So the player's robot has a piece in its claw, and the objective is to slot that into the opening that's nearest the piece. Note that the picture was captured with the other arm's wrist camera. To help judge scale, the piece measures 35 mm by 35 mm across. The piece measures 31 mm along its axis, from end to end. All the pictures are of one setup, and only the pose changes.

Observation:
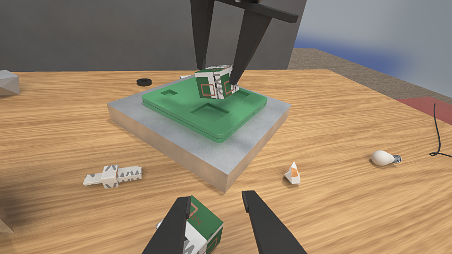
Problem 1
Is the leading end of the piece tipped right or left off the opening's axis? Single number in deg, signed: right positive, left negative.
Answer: 14
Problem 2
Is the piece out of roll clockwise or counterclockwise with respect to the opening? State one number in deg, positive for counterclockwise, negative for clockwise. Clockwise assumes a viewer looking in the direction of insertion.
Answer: 1
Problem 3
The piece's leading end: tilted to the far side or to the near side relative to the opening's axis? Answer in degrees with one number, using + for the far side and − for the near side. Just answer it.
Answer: -9
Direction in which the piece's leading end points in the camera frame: [0.15, 0.89, 0.42]

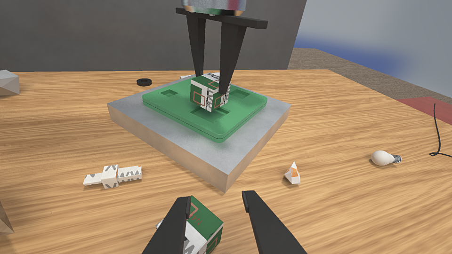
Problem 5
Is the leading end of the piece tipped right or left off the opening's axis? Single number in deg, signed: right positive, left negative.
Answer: -2
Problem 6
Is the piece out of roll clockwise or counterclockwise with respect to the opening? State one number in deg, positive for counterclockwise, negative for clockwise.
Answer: -1
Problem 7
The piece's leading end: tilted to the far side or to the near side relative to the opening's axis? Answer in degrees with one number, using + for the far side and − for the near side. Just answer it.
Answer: 3
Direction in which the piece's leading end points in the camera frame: [-0.15, 0.78, 0.60]

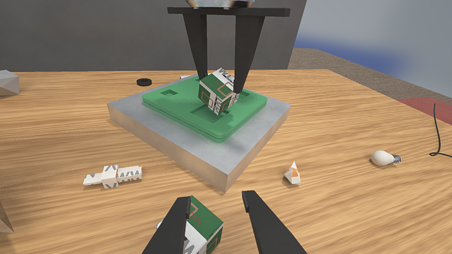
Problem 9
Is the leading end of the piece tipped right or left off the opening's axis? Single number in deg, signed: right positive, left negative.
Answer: -5
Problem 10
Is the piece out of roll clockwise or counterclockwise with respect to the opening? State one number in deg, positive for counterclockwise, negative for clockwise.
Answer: -6
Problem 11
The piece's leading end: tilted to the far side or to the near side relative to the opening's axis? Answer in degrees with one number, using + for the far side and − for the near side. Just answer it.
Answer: 24
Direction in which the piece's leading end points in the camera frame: [-0.20, 0.51, 0.84]

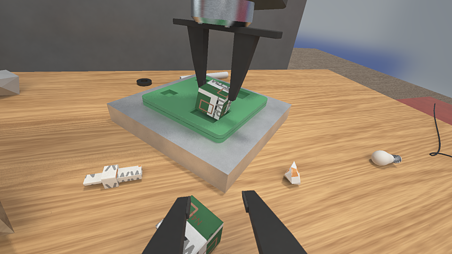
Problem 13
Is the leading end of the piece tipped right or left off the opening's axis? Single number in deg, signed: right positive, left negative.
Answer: -9
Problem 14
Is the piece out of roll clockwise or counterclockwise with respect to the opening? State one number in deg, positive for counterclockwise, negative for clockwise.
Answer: 10
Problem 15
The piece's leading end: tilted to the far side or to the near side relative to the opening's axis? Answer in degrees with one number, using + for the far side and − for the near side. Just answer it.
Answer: 3
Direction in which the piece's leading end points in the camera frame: [-0.27, 0.76, 0.59]

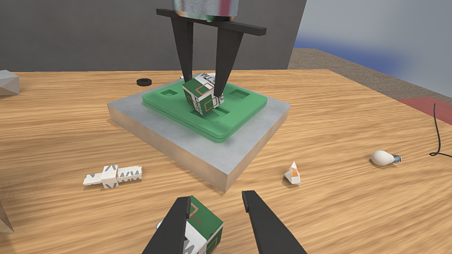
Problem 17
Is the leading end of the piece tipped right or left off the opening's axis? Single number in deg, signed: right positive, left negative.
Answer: 12
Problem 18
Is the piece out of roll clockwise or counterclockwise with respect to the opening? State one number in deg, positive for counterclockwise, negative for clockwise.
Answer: -15
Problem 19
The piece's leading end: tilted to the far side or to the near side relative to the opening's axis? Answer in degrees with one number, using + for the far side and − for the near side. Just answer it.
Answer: 16
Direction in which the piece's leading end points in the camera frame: [0.09, 0.63, 0.77]

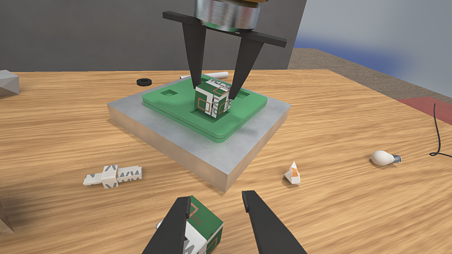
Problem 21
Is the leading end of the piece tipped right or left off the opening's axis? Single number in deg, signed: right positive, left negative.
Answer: -4
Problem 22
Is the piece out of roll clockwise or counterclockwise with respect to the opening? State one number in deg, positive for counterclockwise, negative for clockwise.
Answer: 2
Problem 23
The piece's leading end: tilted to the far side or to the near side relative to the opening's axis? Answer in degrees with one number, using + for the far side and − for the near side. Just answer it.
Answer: 3
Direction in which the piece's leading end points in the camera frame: [-0.17, 0.78, 0.60]

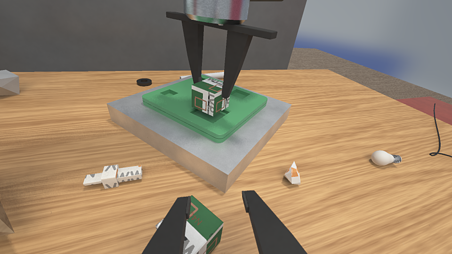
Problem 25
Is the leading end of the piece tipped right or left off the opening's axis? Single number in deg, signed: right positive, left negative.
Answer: 0
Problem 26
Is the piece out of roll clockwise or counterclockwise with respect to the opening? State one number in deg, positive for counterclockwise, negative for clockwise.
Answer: 0
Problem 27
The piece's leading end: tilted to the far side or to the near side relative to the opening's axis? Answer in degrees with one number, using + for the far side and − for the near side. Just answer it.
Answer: 0
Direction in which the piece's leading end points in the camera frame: [-0.10, 0.82, 0.56]

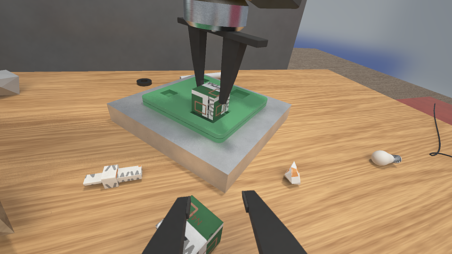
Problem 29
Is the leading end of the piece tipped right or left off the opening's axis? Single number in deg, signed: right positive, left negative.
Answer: 0
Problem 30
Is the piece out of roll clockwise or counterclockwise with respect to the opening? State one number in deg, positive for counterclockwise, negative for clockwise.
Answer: 0
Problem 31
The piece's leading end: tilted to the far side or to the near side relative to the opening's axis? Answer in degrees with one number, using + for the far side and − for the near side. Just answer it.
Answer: 0
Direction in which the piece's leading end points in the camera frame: [-0.10, 0.82, 0.56]
